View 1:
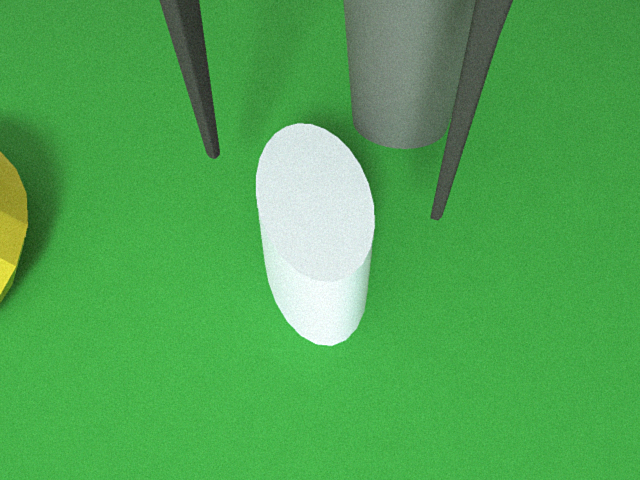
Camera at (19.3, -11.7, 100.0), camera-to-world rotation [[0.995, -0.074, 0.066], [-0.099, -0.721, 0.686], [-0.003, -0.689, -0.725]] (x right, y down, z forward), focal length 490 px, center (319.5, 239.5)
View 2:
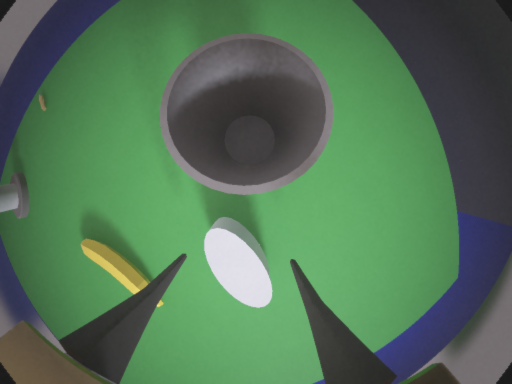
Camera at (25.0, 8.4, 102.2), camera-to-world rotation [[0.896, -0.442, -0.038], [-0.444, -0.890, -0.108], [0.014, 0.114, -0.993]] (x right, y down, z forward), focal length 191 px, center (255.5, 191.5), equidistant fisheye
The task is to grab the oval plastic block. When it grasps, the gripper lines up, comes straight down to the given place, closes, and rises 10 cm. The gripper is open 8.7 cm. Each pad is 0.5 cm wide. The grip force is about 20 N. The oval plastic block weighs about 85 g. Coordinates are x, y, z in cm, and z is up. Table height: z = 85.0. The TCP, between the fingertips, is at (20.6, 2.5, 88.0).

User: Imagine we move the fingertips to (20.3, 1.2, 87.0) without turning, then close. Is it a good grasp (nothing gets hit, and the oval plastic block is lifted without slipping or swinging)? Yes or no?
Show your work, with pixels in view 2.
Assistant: Open fingertips: (195, 263) and (290, 268)
Their height above the table: 2.0 cm
Way in: clear.
The fingers overlap it by 1.6 cm from their tips.
Width at the pads: 4.7 cm
Once gripped, the pads press on it about 25° from head-on.
Weight: about 85 g
Center of mass: (240, 262), 0.4 cm horizontally from the middle of where it's gripped
The pads can hold that.
Answer: Yes

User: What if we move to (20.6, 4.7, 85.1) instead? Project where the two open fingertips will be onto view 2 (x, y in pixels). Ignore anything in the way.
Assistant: (185, 223) and (275, 228)

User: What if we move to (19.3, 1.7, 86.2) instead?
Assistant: (187, 259) and (278, 265)
